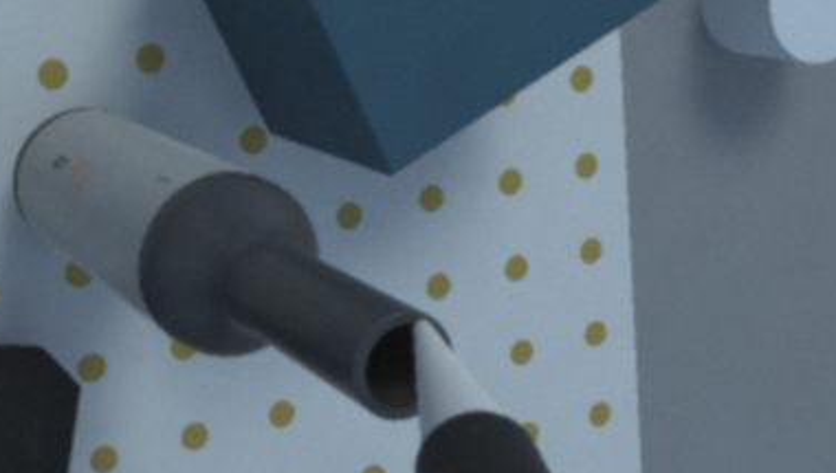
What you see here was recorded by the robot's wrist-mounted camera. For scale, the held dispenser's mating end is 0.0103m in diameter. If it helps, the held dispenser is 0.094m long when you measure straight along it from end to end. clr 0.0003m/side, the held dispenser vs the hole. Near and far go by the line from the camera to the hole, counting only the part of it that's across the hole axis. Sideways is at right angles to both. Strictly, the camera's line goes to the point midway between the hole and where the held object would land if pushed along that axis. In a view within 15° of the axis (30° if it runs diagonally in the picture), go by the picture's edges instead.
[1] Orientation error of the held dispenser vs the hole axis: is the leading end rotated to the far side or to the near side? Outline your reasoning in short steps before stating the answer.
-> Leading end at (422, 328)
30 mm back along its center line: (458, 420)
If it were straight, that would be at (564, 402)
The difference has a component of 71.9 px to the near side
At about 7.92 px/mm, that's 71.9 / 7.92 = 9.1 mm
Its tail end leans asin(9.1 / 30) = 18° that way, so its leading end points to the far side
Final answer: far side
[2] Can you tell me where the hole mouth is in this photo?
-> (404, 366)
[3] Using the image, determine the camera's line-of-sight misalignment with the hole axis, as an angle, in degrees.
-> 33
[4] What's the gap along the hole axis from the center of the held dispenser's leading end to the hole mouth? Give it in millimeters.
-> 1.5 mm
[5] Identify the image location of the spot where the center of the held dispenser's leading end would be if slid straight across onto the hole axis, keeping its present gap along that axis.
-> (410, 370)
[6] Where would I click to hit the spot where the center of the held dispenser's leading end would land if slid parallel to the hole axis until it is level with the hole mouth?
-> (416, 325)
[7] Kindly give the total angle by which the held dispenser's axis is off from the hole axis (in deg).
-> 22
